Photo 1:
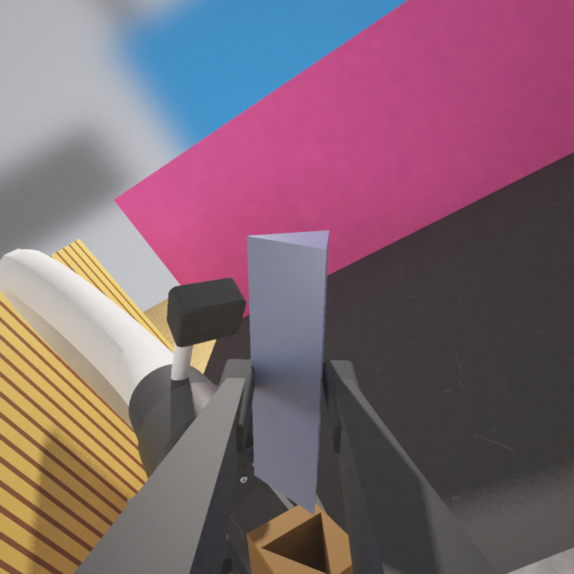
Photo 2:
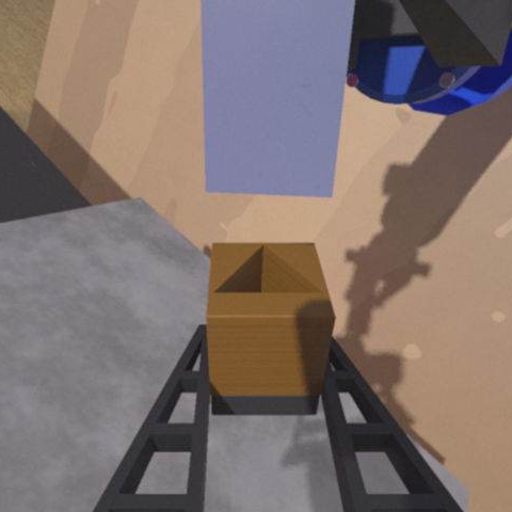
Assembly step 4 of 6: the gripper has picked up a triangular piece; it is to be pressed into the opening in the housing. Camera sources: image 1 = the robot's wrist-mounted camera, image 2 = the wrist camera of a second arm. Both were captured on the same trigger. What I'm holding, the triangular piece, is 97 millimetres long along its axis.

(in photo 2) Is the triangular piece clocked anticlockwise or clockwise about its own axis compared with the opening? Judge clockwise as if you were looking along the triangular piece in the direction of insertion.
clockwise

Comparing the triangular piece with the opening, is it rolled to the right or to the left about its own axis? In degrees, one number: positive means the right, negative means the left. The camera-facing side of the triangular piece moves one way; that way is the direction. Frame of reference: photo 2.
-10

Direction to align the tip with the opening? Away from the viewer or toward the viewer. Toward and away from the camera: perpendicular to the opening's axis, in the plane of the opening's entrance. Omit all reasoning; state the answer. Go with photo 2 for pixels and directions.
away

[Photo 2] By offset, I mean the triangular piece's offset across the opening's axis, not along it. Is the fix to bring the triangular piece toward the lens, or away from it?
Away from the lens, 2.2 mm.

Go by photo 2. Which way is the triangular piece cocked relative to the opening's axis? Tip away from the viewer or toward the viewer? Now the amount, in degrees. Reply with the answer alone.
12 deg toward

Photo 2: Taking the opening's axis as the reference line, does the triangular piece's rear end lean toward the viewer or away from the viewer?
away
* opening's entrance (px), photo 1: (304, 543)
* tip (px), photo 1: (295, 479)
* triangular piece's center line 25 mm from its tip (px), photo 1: (296, 428)
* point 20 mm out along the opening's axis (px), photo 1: (299, 499)
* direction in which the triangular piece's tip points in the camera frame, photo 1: [-0.01, 0.94, 0.34]
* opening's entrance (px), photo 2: (266, 274)
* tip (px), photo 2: (271, 187)
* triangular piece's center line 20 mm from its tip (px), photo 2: (275, 95)
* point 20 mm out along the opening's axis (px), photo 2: (270, 210)
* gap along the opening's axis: 26.9 mm
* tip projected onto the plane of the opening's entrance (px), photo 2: (265, 279)
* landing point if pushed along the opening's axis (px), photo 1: (301, 539)

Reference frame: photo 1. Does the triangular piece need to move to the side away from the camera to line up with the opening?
No

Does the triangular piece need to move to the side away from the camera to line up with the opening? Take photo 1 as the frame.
No
